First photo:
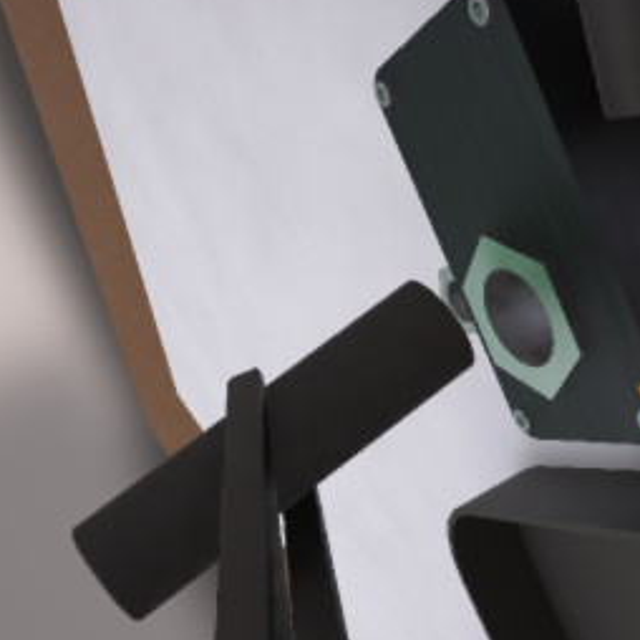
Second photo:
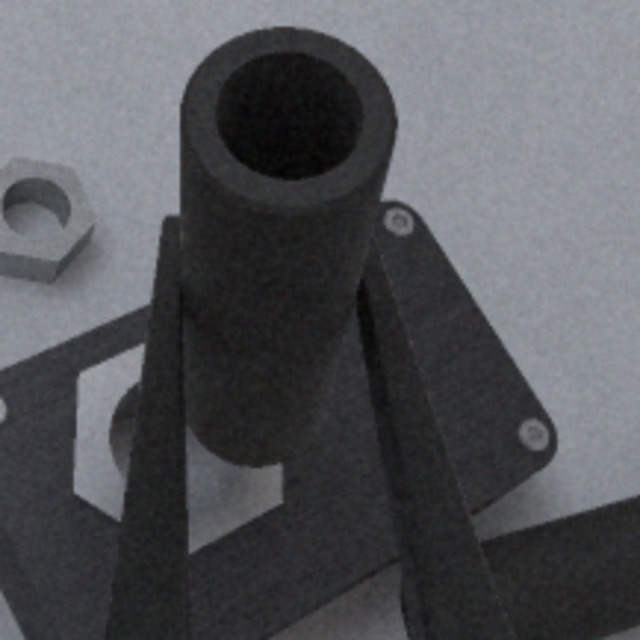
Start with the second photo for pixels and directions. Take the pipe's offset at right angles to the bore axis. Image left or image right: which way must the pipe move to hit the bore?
Image left

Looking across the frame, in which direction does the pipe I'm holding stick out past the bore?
To the right.

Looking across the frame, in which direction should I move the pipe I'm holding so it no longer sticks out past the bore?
To the left.

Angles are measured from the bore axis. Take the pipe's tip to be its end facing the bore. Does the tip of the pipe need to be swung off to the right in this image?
No.

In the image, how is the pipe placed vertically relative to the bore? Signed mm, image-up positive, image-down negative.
+0.9 mm
